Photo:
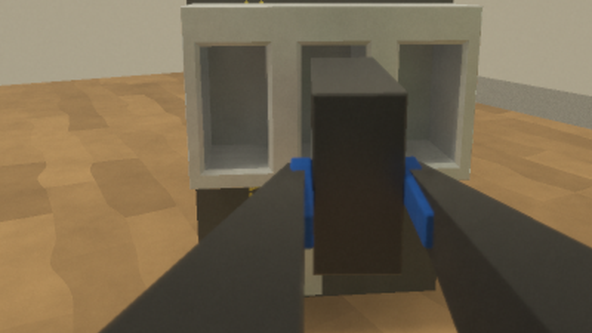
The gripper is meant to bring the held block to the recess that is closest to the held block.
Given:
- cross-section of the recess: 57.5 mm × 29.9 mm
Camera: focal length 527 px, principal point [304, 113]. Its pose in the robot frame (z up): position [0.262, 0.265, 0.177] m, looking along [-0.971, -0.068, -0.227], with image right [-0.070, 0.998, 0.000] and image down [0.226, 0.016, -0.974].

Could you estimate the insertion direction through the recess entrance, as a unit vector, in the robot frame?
[-0.99, -0.16, 0.00]

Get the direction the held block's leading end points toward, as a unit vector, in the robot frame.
[-1.00, -0.06, 0.00]

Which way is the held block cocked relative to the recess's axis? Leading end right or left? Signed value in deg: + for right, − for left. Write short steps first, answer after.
Leading end at [341, 120]
50 mm back along its center line: [350, 157]
If it were straight, that would be at [365, 156]
The difference has a component of 14.8 px left
At about 3.02 px/mm, that's 14.8 / 3.02 = 4.9 mm
Its rear end leans asin(4.9 / 50) = 6° that way, so its leading end points right
=> 6

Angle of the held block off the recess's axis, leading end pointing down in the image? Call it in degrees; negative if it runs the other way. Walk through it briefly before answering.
Leading end at [341, 120]
50 mm back along its center line: [350, 157]
If it were straight, that would be at [365, 156]
The difference has a component of 0.1 px up in the image
At about 2.92 px/mm, that's 0.1 / 2.92 = 0.0 mm
Its rear end leans asin(0.0 / 50) = 0° that way
=> 0

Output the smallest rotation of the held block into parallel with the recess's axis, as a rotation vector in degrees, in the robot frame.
[0, 0, 6]

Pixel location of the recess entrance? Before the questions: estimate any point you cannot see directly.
[333, 108]

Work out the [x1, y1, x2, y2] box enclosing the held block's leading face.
[312, 58, 371, 179]

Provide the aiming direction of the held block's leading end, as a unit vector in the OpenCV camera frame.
[0.01, -0.23, 0.97]

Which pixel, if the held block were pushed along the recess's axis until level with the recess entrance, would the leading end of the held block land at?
[333, 108]

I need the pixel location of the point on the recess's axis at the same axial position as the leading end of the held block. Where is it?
[341, 119]
